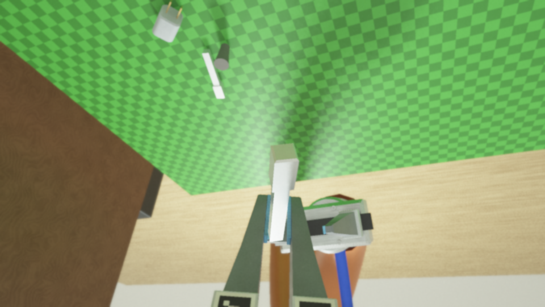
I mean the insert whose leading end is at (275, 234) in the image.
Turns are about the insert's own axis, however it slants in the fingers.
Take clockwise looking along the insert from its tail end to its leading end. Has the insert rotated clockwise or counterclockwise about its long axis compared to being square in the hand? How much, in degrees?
13° counterclockwise
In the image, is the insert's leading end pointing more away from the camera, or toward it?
away
